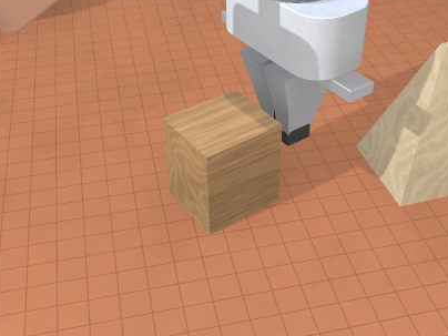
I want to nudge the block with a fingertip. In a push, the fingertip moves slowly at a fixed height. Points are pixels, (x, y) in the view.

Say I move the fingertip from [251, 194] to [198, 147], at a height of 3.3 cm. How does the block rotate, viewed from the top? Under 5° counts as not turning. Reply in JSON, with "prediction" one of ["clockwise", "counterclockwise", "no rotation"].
{"prediction": "clockwise"}
